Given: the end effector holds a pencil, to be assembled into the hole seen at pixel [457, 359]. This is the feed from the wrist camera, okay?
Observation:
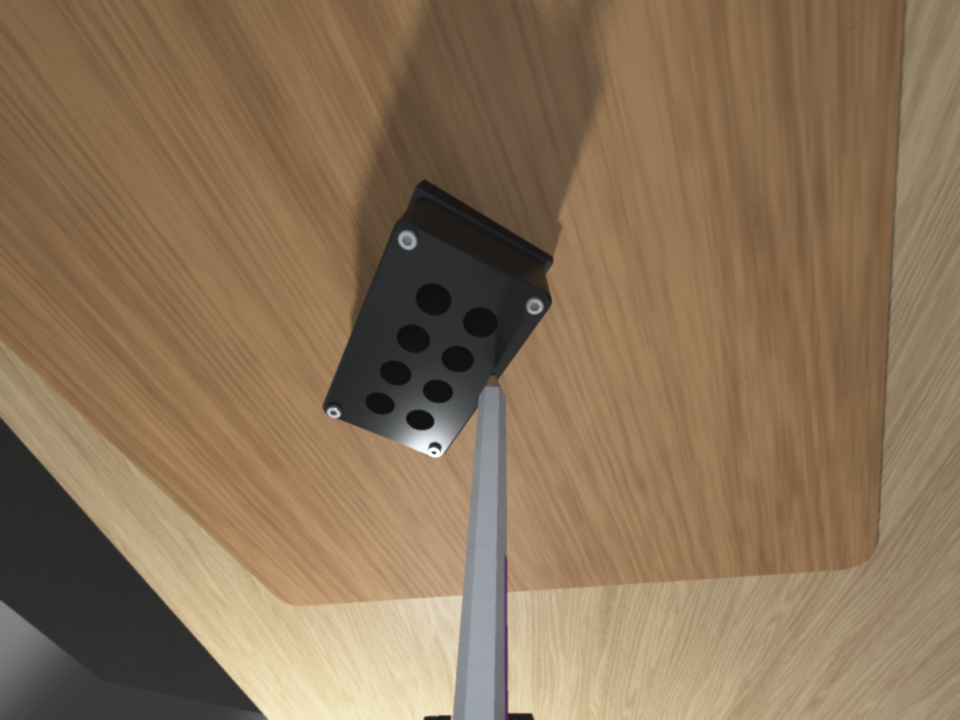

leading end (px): [493, 372]
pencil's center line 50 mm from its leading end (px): [489, 487]
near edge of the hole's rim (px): [458, 345]
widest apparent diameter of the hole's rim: 33 px
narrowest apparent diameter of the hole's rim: 26 px
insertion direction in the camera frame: [0.05, -0.55, 0.83]
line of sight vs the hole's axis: 35 deg
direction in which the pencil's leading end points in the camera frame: [0.05, -0.56, 0.83]
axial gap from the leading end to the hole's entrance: 1.3 mm
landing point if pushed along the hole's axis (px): [493, 370]
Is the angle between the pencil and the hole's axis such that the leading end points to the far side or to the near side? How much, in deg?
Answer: 0 deg
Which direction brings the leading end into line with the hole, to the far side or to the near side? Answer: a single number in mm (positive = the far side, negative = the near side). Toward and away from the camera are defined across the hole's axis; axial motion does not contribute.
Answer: -3.5
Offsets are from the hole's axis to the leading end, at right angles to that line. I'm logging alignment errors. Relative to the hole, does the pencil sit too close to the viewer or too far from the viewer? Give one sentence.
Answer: It sits too far from the viewer.
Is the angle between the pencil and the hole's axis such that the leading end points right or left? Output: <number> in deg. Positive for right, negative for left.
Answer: 0
